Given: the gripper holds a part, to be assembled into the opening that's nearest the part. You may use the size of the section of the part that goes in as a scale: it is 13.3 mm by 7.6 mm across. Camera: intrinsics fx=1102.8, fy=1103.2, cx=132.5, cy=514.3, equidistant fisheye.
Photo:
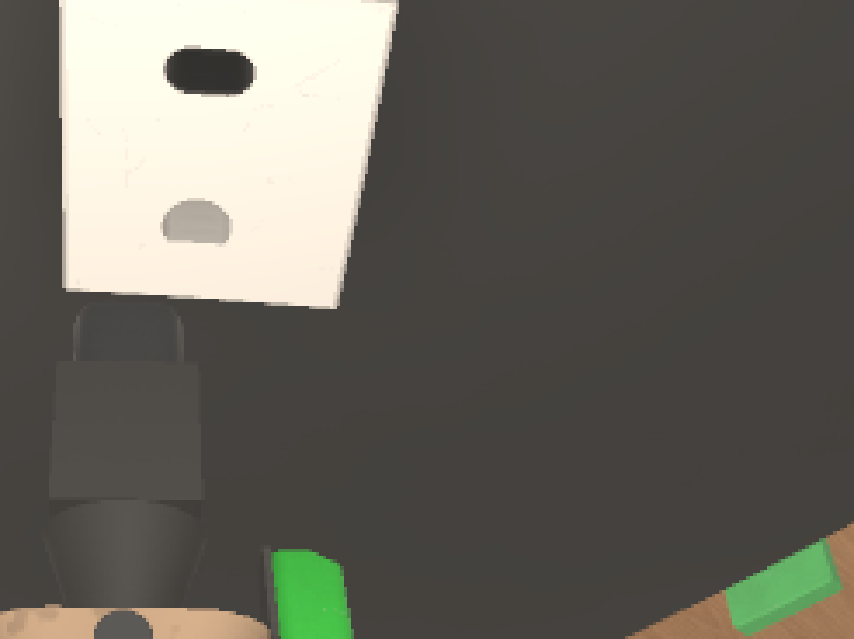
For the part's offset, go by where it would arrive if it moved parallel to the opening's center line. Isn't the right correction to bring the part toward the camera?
Yes
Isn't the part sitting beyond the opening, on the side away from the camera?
Yes
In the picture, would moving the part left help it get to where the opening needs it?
No
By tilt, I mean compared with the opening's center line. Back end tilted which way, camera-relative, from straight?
Away from the camera.
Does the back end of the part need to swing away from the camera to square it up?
No
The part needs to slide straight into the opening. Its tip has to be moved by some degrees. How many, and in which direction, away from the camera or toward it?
5 degrees, away from the camera.
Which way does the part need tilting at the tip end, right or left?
Right
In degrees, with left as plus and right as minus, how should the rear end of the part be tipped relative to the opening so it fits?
+3°
